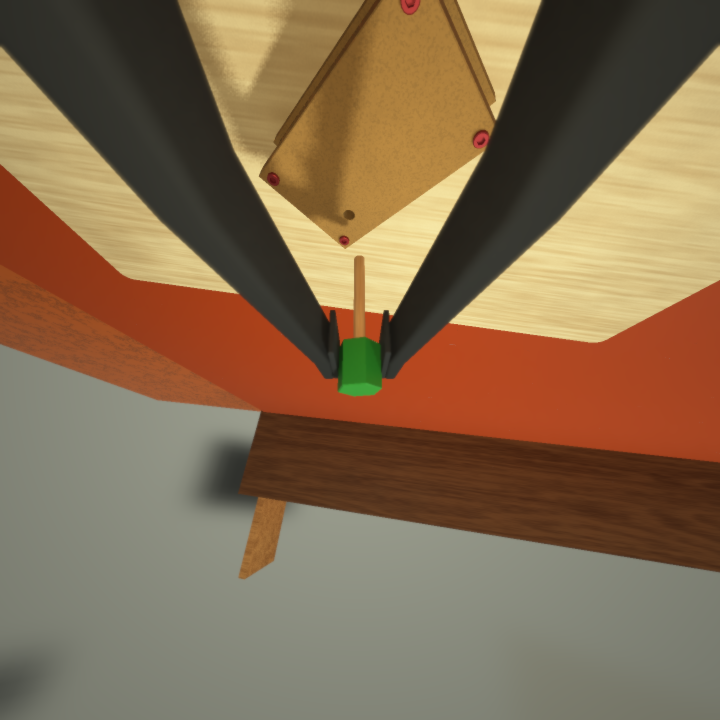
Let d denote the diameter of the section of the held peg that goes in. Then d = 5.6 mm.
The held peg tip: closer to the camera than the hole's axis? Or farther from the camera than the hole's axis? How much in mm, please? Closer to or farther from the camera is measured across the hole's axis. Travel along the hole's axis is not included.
6.4 mm farther

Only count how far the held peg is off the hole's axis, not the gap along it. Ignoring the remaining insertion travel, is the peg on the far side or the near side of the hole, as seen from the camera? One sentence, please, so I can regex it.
It is on the far side.

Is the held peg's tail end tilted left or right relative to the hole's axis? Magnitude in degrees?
8 degrees right

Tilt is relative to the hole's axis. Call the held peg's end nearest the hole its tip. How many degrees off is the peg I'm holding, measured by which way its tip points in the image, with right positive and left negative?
-8°

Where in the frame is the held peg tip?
(359, 258)

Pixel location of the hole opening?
(349, 215)

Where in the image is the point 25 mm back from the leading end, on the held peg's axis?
(359, 297)

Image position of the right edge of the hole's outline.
(354, 216)

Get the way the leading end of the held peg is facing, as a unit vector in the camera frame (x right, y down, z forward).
[0.00, -0.92, 0.39]

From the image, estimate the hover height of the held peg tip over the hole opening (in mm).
21.7

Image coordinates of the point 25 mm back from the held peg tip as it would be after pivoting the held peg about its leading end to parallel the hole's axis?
(352, 296)

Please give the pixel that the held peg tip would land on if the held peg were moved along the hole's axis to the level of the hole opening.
(364, 229)
